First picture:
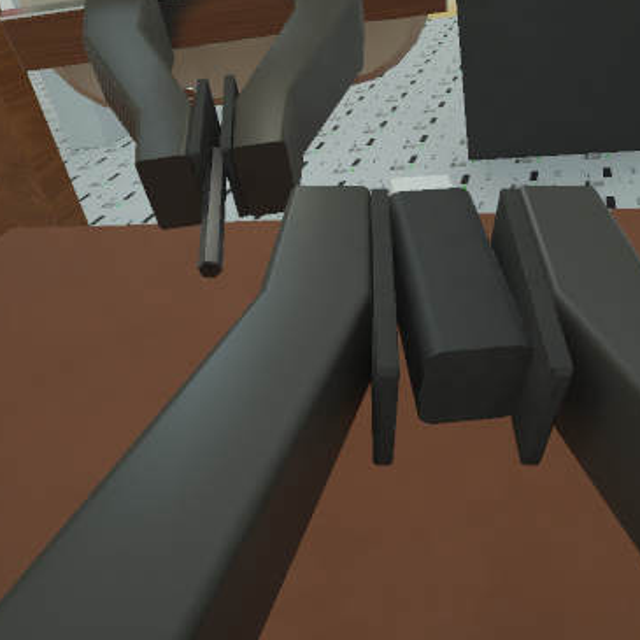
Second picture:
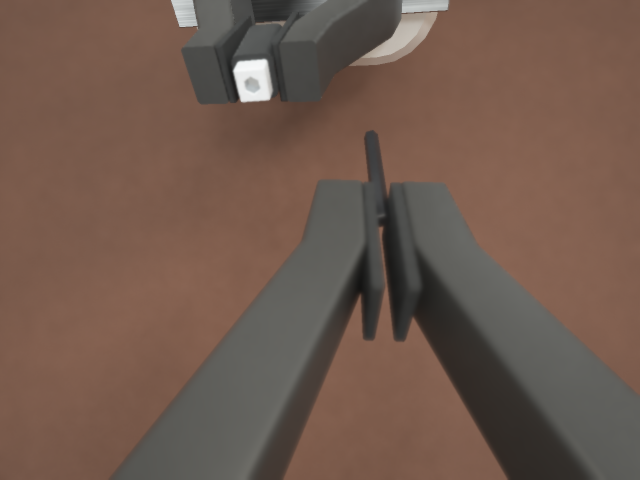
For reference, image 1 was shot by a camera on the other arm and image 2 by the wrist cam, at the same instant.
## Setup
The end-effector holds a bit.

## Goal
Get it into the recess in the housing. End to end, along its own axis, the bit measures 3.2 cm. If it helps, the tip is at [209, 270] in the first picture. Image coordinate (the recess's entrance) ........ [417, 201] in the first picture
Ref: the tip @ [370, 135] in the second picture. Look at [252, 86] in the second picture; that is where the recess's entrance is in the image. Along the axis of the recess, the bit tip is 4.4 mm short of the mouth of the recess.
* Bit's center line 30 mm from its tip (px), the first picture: [217, 159]
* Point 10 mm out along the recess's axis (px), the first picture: [404, 158]
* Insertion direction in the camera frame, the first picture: [0.11, 0.69, -0.72]
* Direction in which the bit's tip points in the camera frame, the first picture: [0.12, 0.67, -0.73]
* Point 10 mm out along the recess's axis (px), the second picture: [244, 104]
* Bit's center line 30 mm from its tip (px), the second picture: [381, 216]
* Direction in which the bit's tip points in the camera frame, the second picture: [0.03, -0.72, 0.70]
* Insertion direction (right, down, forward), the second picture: [0.03, -0.70, 0.71]
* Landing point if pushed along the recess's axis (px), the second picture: [369, 127]
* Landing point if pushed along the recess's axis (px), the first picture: [208, 291]
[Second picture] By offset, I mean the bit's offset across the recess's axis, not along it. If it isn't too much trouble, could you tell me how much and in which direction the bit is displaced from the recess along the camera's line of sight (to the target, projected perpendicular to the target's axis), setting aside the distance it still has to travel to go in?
6.9 mm away from the camera
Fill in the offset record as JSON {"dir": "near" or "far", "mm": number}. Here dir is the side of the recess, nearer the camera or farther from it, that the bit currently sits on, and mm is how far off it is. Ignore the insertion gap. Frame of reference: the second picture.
{"dir": "far", "mm": 6.9}
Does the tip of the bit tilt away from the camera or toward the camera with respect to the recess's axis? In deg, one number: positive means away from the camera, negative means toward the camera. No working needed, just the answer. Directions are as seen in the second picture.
-1.0
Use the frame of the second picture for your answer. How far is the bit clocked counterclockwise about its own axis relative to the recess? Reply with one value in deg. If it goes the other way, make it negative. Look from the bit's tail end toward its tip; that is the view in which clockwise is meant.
-16.4
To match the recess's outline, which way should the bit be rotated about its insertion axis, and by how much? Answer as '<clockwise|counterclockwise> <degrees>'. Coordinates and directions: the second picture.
counterclockwise 16.4
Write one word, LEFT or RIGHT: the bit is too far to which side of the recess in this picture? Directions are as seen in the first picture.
LEFT
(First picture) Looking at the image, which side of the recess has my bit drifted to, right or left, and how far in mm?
Left, 28.6 mm
